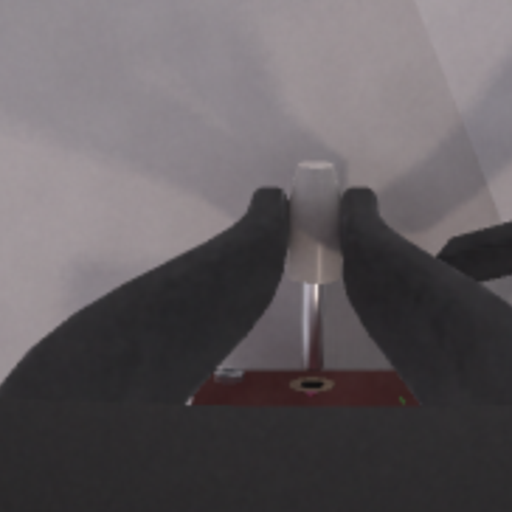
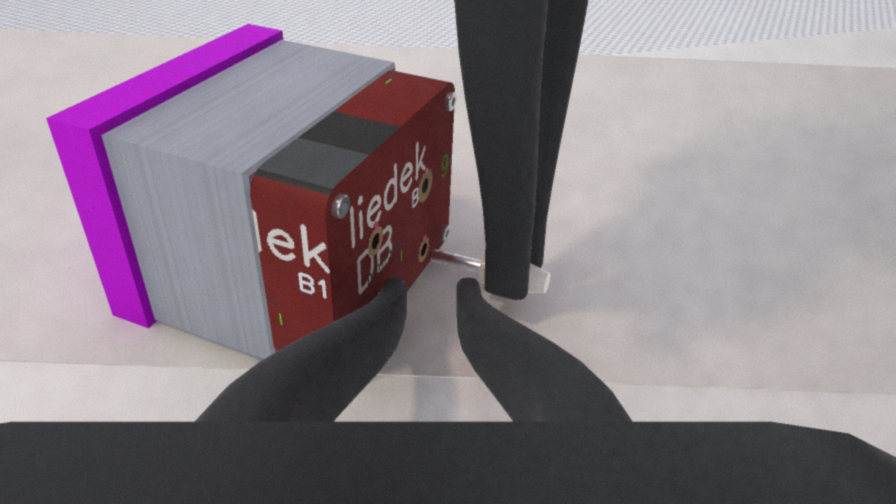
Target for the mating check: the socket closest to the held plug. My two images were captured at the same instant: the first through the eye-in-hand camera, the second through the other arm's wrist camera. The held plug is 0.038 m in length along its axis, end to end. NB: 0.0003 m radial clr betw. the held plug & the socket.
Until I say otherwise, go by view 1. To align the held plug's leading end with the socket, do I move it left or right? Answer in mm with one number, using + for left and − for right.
0

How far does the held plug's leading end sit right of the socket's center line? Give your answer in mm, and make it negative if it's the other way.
0

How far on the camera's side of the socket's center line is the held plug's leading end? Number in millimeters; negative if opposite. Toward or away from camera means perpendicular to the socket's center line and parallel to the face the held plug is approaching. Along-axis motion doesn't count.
-1

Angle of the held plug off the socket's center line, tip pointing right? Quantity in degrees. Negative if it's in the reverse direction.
-1

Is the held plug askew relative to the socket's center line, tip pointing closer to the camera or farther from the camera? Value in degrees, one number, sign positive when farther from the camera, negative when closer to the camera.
4

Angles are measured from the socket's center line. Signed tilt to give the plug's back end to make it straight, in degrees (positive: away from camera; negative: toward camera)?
+4°
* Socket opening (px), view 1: (311, 384)
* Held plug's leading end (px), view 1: (312, 368)
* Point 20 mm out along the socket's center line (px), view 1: (311, 279)
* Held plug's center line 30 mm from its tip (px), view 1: (315, 210)
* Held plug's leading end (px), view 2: (431, 254)
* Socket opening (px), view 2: (423, 249)
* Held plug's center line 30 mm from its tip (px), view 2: (520, 276)
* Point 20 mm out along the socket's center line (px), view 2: (482, 266)
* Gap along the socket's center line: 3 mm
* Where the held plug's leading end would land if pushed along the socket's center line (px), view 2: (423, 252)
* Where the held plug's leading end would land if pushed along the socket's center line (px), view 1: (312, 382)
